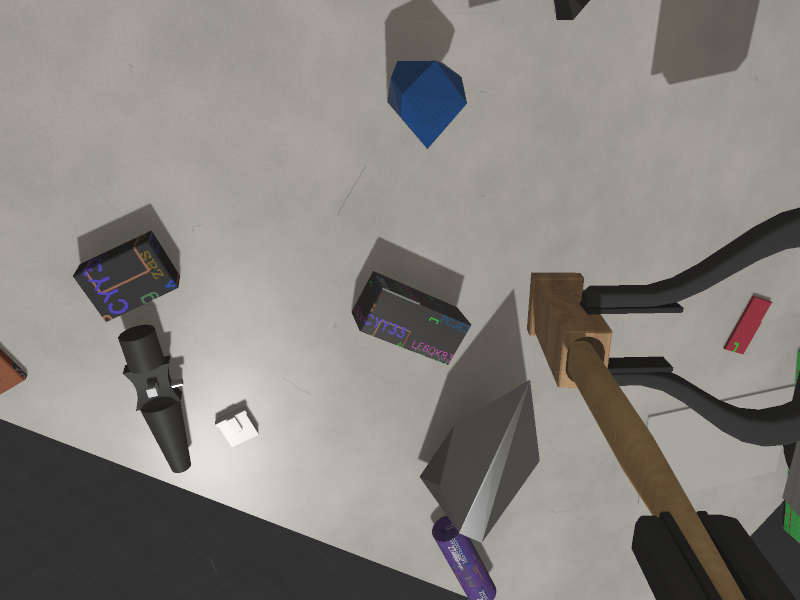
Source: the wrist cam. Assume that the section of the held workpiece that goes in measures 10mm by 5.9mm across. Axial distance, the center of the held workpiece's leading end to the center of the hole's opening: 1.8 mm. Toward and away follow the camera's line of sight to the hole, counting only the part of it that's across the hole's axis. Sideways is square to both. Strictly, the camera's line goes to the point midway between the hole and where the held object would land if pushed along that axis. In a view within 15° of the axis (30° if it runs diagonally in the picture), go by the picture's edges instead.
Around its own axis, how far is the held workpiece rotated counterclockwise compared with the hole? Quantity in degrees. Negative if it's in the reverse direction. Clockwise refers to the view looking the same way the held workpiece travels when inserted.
0
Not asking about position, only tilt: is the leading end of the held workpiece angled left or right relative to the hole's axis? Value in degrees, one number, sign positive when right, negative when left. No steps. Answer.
-2
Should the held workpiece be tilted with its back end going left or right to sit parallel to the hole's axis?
Left
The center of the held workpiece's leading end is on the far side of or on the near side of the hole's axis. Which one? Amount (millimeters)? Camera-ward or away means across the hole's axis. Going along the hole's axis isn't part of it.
4.4 mm to the near side
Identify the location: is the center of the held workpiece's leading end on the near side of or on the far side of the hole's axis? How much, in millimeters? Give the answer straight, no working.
4.4 mm to the near side
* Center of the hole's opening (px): (585, 360)
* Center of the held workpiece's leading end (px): (576, 352)
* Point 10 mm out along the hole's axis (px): (595, 379)
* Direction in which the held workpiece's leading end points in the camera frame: [-0.01, -0.37, 0.93]
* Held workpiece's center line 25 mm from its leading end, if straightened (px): (602, 402)
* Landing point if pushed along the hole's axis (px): (574, 349)
